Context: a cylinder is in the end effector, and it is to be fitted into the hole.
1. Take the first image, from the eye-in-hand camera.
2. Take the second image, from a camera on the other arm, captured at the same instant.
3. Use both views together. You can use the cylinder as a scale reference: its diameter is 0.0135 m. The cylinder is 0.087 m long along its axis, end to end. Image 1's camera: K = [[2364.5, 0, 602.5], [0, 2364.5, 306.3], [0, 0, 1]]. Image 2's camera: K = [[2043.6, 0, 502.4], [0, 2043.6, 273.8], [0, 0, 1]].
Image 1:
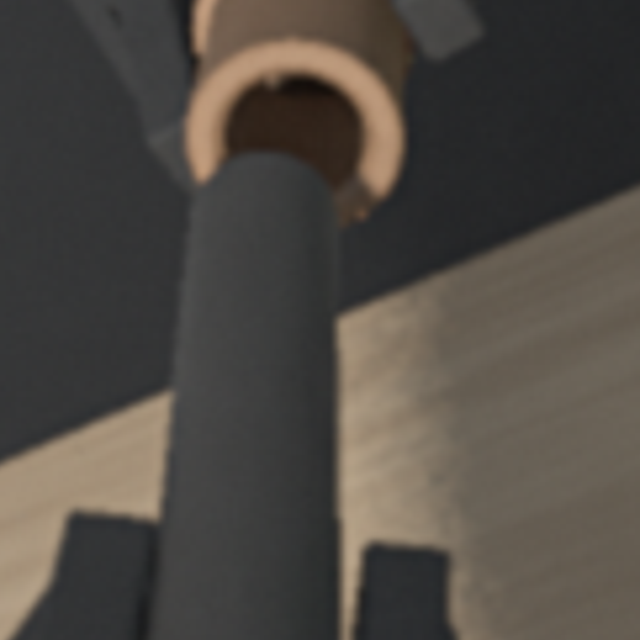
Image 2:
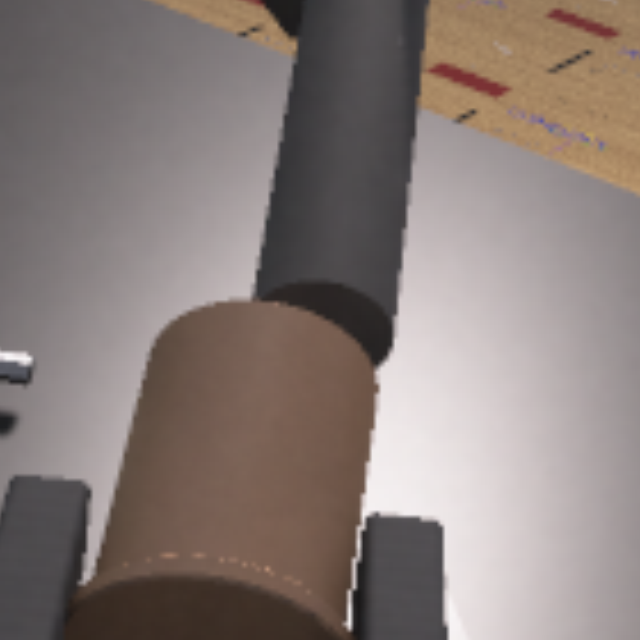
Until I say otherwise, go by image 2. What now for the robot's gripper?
Shift the cylinder 4 mm left and 2 mm to the near side. Then guide it straight in.
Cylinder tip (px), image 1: (264, 218)
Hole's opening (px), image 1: (294, 142)
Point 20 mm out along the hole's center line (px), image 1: (285, 233)
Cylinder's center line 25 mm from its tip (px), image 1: (258, 348)
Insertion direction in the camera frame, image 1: [-0.07, -0.46, 0.88]
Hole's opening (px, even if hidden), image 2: (263, 377)
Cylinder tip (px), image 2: (320, 333)
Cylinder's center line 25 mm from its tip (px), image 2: (345, 156)
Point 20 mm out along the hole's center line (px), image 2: (294, 222)
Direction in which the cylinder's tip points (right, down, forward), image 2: [-0.04, 0.69, -0.72]
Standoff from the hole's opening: 8 mm
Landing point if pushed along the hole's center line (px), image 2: (308, 402)
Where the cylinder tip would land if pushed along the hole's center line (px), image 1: (269, 181)
